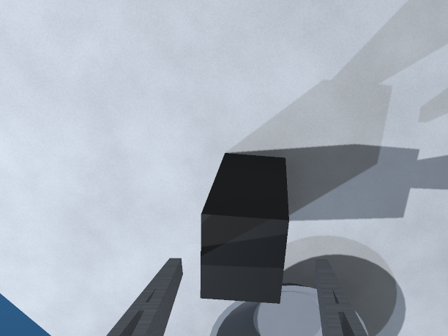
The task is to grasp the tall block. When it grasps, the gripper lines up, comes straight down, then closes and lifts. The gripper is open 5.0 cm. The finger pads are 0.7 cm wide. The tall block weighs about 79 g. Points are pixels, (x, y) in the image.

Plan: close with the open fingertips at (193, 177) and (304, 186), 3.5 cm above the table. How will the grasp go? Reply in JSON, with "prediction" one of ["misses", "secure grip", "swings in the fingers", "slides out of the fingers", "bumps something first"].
{"prediction": "secure grip"}
